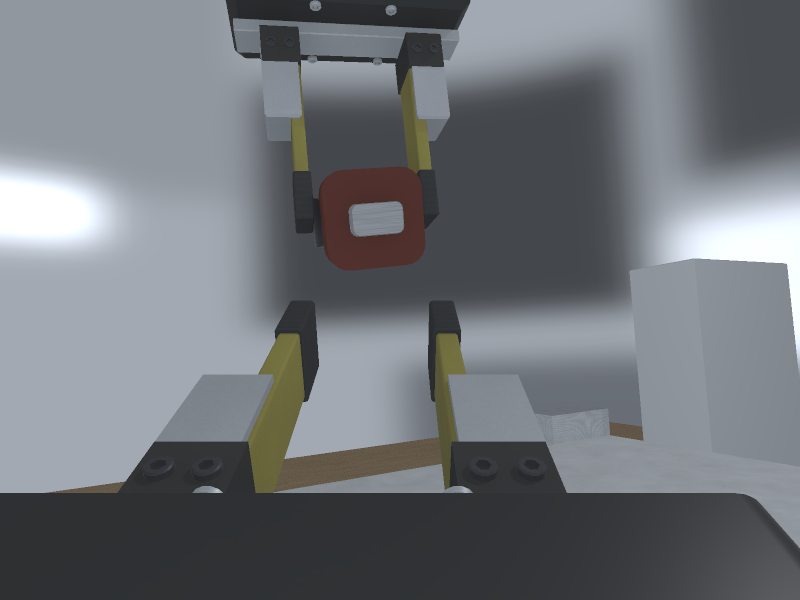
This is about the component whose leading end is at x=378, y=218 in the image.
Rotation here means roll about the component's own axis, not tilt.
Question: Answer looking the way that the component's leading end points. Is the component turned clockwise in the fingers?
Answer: yes
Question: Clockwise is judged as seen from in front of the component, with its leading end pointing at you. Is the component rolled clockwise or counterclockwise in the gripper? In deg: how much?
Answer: 3° counterclockwise
